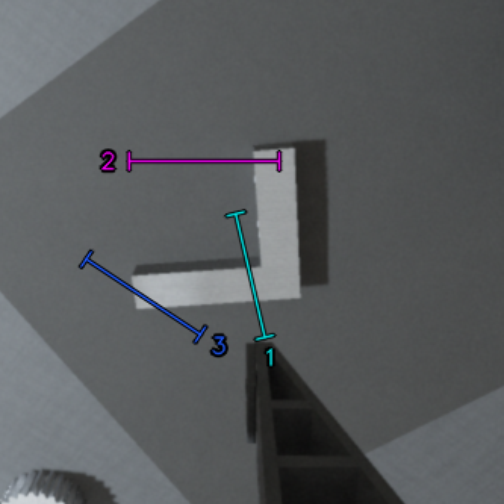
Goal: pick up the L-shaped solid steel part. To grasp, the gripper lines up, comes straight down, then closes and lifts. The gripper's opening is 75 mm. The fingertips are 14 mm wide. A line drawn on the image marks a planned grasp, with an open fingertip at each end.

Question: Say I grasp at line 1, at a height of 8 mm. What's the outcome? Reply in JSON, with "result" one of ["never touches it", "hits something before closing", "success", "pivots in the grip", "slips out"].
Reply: {"result": "success"}
